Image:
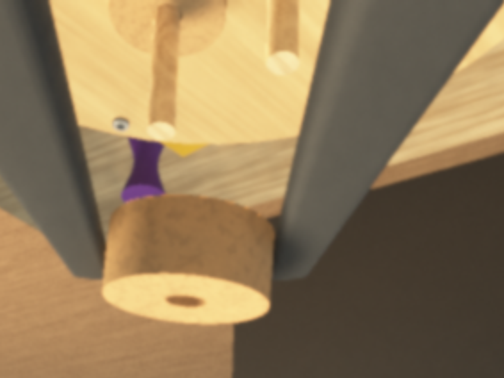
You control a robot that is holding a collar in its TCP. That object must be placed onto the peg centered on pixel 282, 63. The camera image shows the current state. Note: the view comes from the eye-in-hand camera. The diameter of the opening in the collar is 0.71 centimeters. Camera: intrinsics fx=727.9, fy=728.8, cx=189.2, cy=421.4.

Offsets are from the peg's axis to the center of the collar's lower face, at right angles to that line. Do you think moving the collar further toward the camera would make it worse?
Yes
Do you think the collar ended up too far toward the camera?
Yes
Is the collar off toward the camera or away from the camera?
toward the camera
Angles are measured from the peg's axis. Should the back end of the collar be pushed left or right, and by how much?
Right, 3°
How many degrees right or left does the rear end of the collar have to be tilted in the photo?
3° right.
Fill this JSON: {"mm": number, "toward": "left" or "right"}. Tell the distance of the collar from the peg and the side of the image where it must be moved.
{"mm": 16, "toward": "right"}
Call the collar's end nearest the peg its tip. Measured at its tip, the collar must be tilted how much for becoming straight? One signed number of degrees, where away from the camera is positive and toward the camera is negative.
+6°
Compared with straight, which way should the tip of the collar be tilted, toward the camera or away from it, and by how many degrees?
Away from the camera, 6°
